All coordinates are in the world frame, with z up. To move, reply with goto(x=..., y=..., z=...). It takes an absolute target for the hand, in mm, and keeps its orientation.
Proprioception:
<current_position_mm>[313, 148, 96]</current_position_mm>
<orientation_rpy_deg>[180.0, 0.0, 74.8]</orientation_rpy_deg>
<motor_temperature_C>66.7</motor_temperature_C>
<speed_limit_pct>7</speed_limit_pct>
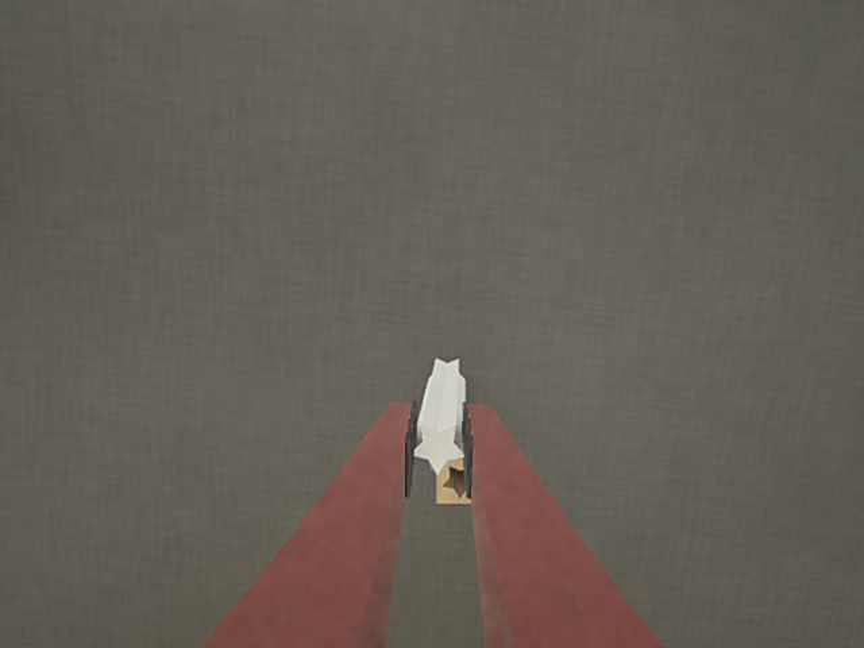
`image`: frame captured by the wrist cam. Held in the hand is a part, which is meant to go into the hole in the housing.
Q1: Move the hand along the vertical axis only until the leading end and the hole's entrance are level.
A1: goto(x=313, y=148, z=93)
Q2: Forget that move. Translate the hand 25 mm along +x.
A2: goto(x=338, y=148, z=96)
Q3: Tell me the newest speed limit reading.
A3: 7%
